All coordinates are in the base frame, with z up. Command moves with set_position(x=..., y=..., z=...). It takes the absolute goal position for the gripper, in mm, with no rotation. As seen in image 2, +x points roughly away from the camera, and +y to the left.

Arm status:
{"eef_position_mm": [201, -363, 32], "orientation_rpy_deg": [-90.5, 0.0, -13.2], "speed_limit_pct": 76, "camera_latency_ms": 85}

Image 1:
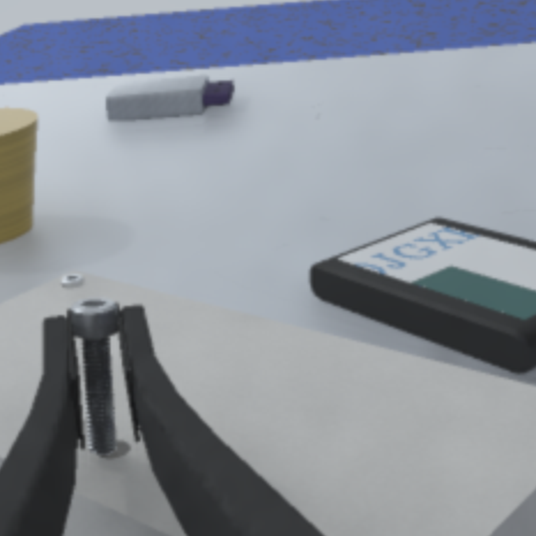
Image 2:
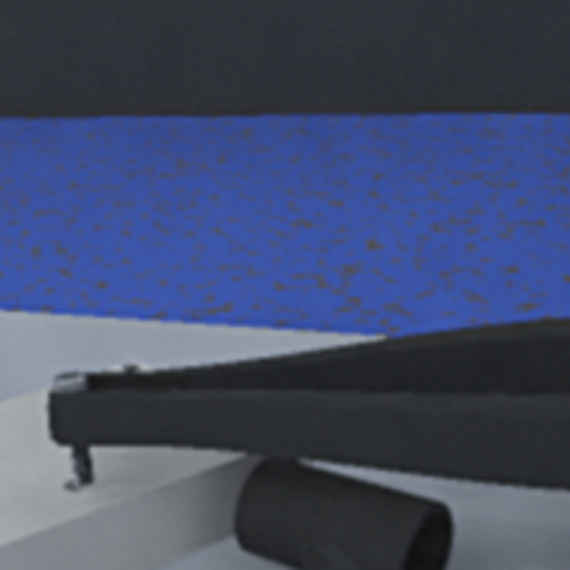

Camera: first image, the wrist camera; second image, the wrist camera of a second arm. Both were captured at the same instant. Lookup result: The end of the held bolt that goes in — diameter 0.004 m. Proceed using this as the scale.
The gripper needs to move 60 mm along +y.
set_position(x=201, y=-303, z=32)
